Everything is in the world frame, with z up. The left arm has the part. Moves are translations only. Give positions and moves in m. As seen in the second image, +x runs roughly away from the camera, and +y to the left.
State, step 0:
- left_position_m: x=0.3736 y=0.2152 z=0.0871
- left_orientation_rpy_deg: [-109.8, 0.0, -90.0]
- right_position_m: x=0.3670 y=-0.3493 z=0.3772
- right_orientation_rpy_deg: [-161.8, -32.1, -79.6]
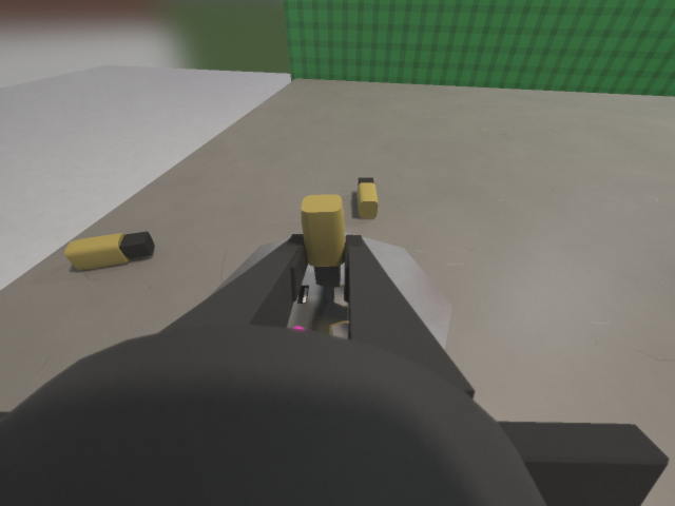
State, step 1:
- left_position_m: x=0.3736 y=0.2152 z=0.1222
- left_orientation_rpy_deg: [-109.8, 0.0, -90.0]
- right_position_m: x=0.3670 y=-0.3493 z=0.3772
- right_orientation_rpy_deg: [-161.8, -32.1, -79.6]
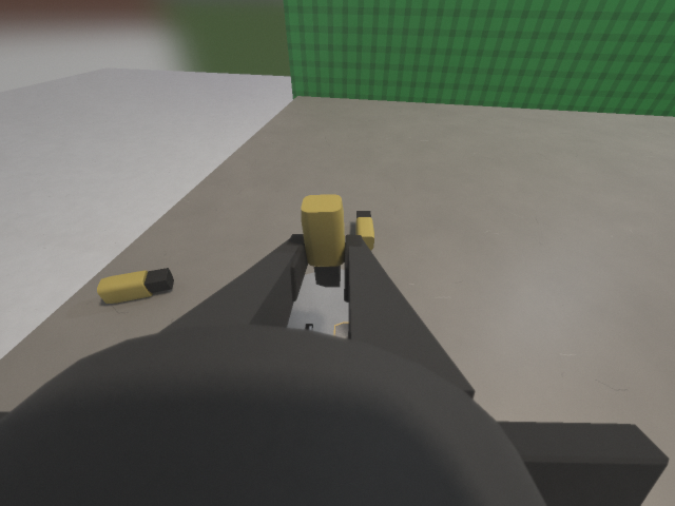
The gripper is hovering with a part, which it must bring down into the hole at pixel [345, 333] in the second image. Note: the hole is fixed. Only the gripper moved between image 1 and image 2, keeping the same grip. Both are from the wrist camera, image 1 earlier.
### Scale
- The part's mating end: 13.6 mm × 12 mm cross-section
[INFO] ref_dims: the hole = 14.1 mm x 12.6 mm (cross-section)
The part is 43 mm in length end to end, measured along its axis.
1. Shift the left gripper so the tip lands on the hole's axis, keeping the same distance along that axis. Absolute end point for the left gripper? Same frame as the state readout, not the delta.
x=0.3680 y=0.2059 z=0.1222
